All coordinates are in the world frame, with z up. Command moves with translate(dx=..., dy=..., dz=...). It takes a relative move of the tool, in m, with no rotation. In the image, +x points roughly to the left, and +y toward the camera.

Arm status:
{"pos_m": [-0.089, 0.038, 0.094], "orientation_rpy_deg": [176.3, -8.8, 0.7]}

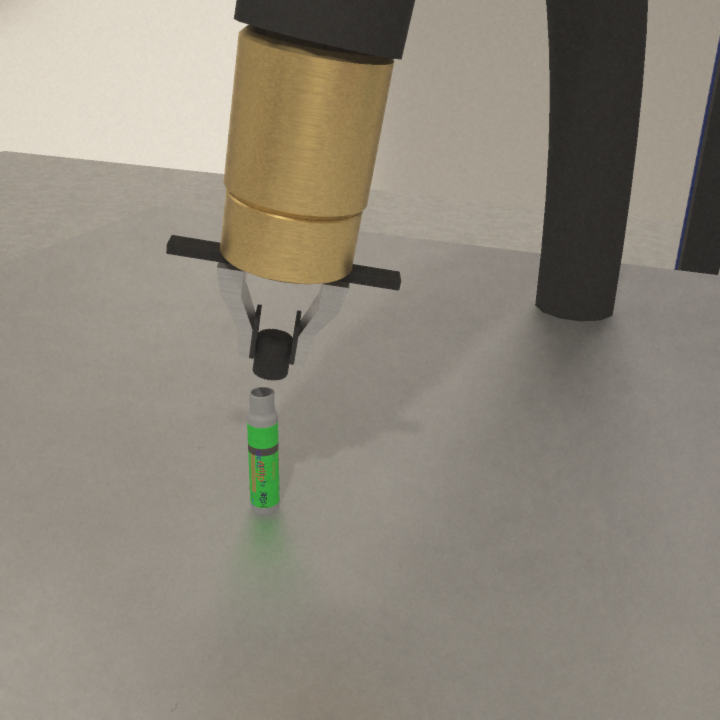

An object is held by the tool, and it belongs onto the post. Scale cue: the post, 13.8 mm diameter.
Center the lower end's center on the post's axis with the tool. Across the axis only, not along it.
translate(dx=0.005, dy=0.001, dz=0.000)
